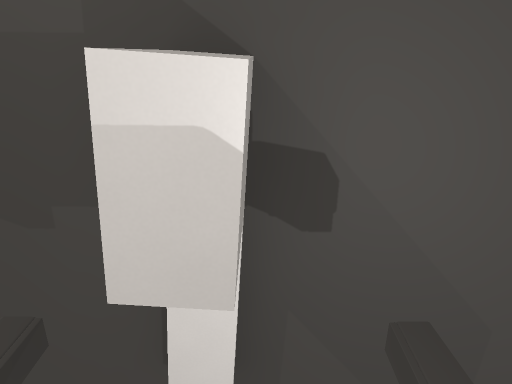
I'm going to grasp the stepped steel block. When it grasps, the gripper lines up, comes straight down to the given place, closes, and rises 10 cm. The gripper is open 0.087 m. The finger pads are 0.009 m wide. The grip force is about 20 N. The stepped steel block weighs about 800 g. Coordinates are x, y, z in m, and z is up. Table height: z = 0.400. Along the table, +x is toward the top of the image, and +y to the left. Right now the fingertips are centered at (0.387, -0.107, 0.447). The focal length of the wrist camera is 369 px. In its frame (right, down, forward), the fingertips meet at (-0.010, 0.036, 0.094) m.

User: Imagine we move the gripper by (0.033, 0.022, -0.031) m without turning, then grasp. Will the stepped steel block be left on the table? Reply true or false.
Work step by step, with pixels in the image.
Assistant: Open fingertips: (8, 171) and (295, 174)
Their height above the table: 0.016 m
Way in: clear.
The fingers overlap it by 0.045 m from their tips.
Width at the pads: 0.025 m
Once gripped, the pads press on it head-on.
Weight: about 800 g
Center of mass: (198, 203), 0.007 m horizontally from the middle of where it's gripped
The pads can hold that.
Answer: false

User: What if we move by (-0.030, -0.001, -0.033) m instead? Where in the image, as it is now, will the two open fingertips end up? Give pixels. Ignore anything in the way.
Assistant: (113, 333) and (350, 336)

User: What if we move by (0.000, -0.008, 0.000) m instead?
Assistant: (79, 331) and (419, 335)

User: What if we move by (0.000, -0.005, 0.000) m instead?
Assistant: (66, 331) and (406, 335)
